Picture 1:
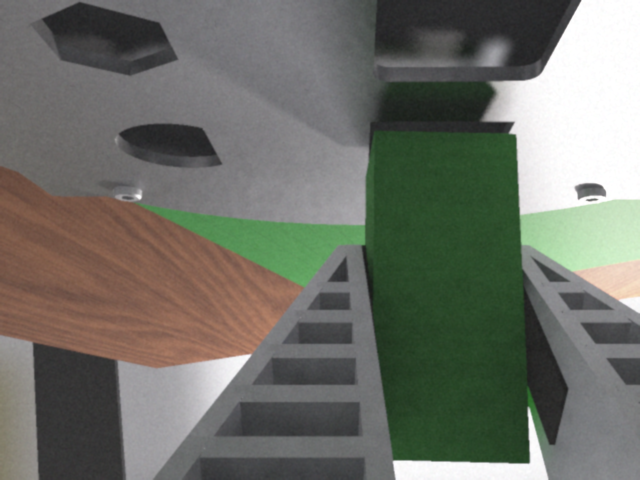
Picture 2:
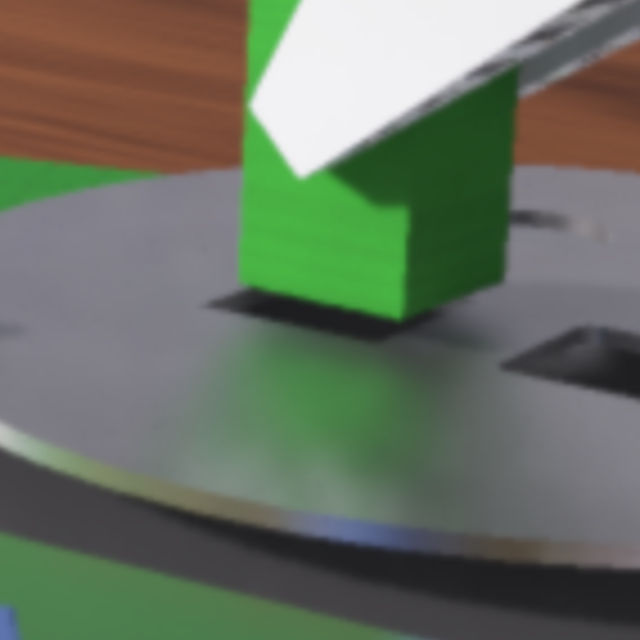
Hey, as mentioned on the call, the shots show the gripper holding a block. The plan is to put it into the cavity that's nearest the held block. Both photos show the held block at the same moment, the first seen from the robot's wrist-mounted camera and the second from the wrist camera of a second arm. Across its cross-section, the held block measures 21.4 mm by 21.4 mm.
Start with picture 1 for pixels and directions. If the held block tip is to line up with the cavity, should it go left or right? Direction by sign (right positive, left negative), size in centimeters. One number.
0.01

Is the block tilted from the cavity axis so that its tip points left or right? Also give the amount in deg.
0.4 deg right

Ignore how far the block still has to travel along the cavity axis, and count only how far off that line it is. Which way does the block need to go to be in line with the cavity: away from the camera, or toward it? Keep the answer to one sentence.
It needs to go away from the camera.

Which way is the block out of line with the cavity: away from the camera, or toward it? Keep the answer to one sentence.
It is out of line toward the camera.

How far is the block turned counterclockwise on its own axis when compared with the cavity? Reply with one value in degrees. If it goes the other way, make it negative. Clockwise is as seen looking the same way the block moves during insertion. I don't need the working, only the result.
-2.8

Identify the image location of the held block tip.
(434, 156)

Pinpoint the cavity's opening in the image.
(434, 147)

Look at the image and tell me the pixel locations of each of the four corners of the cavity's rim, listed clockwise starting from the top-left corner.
(370, 121), (515, 121), (489, 169), (367, 169)

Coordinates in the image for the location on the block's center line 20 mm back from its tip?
(435, 275)

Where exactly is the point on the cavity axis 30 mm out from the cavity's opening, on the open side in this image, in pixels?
(438, 322)

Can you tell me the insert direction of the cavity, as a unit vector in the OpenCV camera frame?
[0.02, -0.97, 0.24]

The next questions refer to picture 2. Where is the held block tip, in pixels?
(373, 283)

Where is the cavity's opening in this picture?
(341, 303)

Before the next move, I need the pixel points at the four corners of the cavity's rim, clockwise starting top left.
(199, 305), (309, 265), (477, 300), (376, 343)

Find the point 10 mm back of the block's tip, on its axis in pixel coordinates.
(378, 197)

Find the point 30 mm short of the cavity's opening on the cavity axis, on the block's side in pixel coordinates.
(355, 44)

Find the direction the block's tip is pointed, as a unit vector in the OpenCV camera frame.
[-0.10, 0.96, 0.25]

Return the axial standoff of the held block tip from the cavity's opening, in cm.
0.29

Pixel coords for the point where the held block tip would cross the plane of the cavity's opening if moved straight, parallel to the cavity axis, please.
(372, 308)

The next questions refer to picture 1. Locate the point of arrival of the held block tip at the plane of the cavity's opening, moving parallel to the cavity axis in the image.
(434, 139)
